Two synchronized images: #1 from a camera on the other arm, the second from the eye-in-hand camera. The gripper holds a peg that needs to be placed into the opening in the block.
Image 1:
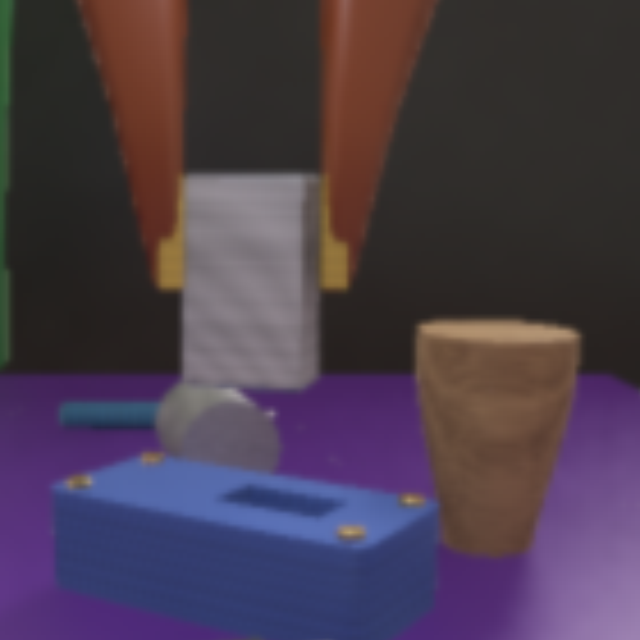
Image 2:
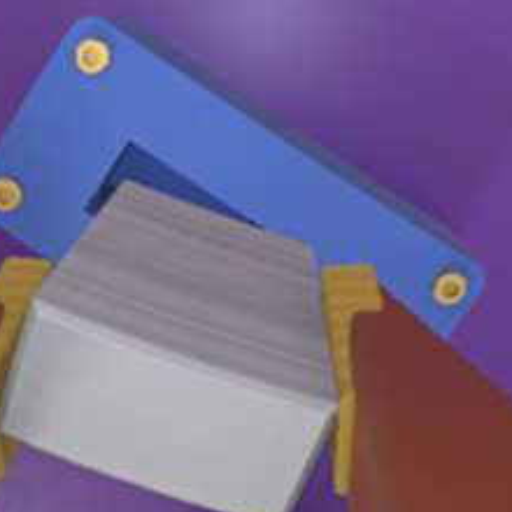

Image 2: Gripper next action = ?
Roll the peg 14° clockwise, as seen from its tail end. Shift the peg 0.55 cm to the left and 0.43 cm away from the viewer. Then push it straight in.

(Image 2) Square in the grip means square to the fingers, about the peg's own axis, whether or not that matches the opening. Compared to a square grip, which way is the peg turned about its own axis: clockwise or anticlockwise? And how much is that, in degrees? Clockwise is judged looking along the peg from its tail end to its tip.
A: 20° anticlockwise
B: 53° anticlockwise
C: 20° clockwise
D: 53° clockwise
C

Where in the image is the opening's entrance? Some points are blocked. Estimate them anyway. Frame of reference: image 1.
(281, 500)

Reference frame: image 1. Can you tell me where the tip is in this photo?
(251, 384)

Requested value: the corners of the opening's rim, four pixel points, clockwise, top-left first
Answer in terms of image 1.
(212, 499), (248, 484), (350, 502), (317, 518)

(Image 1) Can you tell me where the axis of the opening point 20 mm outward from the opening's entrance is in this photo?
(282, 407)

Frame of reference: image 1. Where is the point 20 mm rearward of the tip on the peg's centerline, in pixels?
(252, 286)

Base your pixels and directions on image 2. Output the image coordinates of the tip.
(202, 257)

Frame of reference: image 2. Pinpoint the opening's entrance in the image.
(173, 220)

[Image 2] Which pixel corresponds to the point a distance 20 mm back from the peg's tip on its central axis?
(186, 319)

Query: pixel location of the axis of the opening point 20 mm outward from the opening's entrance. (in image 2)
(156, 260)

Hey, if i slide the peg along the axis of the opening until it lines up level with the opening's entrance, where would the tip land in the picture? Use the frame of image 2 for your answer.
(214, 207)

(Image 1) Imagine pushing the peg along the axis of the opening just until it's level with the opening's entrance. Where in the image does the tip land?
(250, 503)

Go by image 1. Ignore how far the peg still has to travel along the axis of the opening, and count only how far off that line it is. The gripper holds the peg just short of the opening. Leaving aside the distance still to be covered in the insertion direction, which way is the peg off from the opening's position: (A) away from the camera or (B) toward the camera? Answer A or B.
B
